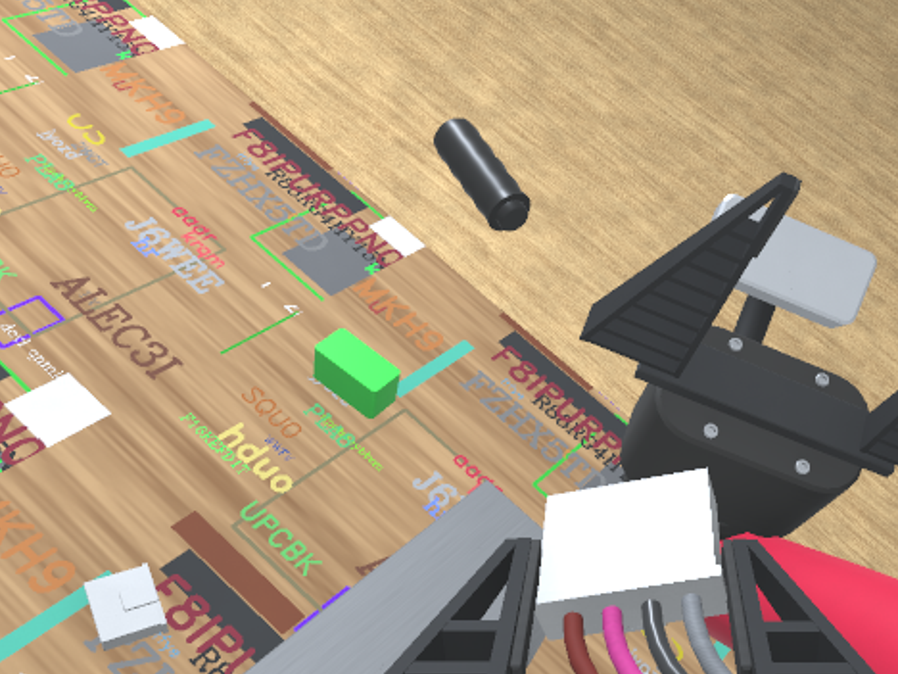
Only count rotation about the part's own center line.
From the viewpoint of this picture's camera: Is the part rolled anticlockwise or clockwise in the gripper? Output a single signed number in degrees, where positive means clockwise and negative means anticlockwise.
-14.1
